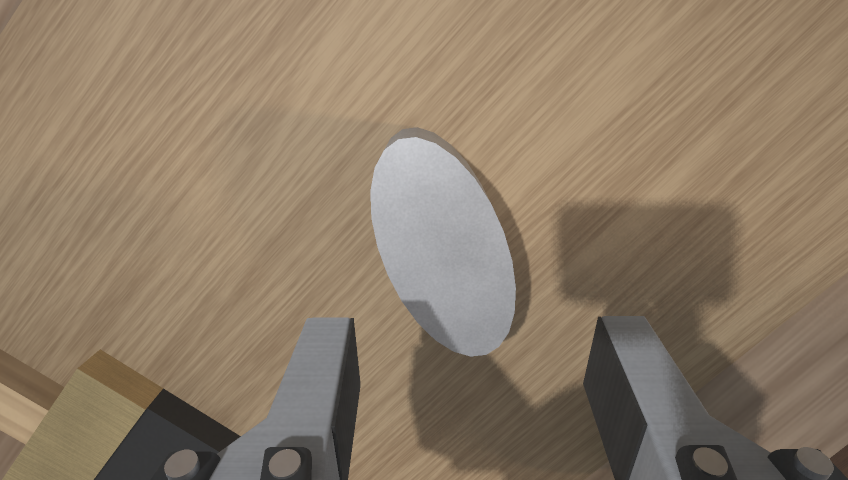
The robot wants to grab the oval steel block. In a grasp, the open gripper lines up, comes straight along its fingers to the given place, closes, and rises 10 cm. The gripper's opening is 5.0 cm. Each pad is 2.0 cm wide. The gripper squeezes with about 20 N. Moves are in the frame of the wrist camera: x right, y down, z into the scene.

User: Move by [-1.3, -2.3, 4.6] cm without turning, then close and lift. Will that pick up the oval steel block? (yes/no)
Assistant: no
